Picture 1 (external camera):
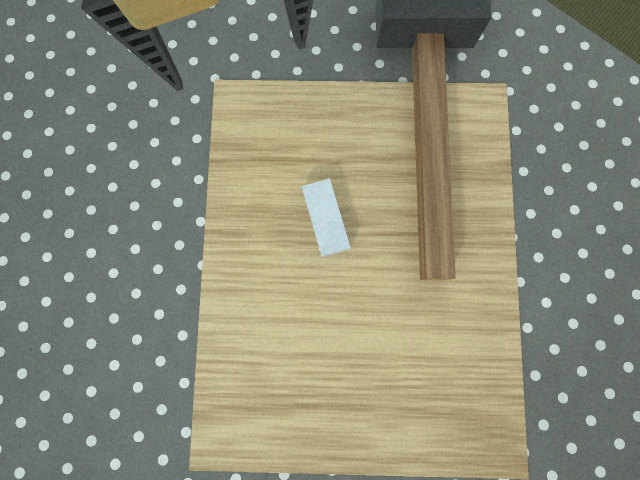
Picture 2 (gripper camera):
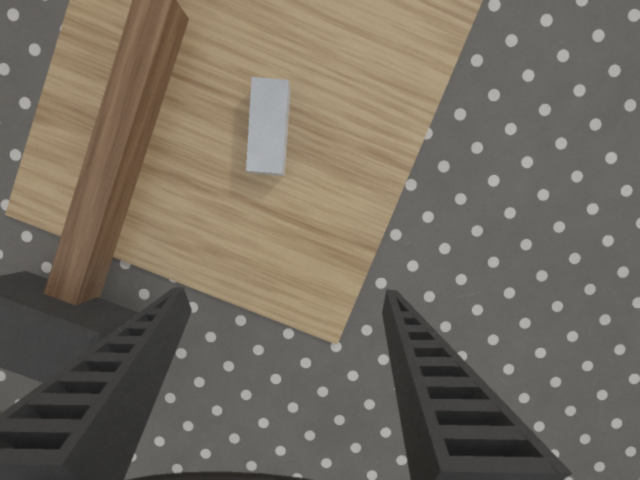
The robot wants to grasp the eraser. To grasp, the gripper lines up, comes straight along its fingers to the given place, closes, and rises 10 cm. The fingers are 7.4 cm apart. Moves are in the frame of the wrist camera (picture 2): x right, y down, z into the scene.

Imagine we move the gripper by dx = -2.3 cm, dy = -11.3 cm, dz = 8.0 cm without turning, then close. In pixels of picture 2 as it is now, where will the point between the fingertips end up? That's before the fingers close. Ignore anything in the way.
[265, 101]

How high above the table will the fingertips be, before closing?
1.3 cm

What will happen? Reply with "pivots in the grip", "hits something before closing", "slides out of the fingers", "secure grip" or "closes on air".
secure grip
